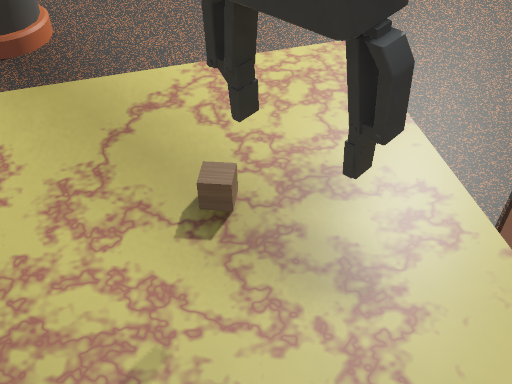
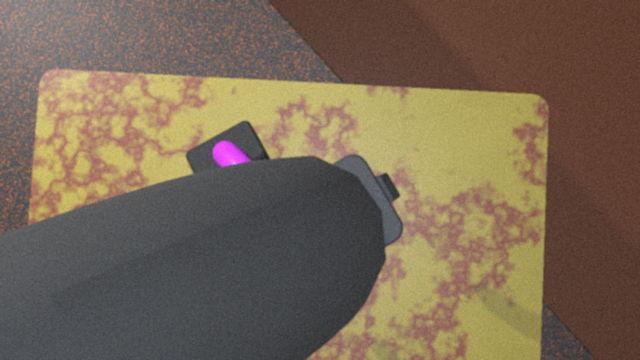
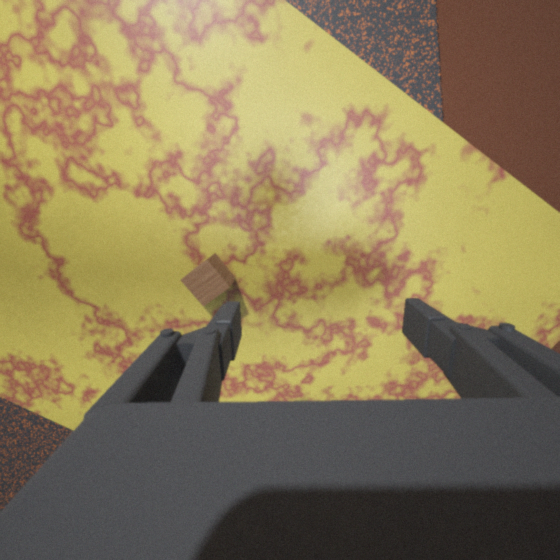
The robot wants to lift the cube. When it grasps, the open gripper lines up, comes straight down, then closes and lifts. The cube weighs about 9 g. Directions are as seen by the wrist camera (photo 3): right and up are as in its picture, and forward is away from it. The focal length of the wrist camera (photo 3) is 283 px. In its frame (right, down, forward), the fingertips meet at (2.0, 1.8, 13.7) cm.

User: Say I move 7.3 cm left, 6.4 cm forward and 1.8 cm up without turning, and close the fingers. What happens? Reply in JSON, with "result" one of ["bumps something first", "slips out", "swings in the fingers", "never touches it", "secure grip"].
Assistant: {"result": "secure grip"}

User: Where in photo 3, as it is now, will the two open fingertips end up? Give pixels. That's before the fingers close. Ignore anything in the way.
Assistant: (150, 280) and (259, 278)

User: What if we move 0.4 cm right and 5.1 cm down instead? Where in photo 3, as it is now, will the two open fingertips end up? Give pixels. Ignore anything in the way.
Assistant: (249, 423) and (411, 421)

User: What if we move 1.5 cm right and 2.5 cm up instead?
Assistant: (272, 266) and (434, 262)

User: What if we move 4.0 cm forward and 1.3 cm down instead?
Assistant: (249, 331) and (375, 328)

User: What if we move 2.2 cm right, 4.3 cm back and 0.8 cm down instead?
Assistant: (291, 359) and (529, 355)
